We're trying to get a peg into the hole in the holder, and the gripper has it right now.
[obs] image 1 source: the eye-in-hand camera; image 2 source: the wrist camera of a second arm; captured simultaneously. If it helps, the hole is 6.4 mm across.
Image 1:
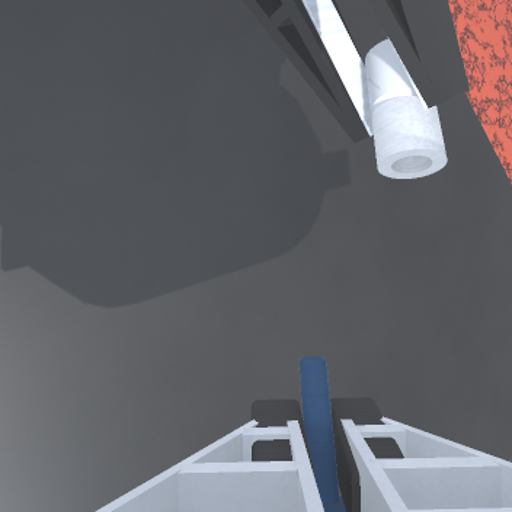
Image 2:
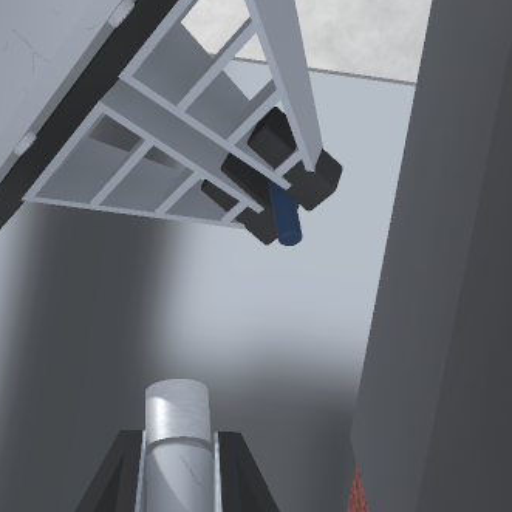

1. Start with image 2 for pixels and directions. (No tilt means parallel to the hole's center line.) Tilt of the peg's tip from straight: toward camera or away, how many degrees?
Toward, 2°
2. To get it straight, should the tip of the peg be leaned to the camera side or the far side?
Lean it 2° to the far side.
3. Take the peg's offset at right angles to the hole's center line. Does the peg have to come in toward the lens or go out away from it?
out
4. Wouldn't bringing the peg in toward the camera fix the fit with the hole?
No
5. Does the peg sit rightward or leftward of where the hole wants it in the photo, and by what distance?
Rightward, 22.7 mm
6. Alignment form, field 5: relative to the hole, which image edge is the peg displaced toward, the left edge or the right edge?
Right edge
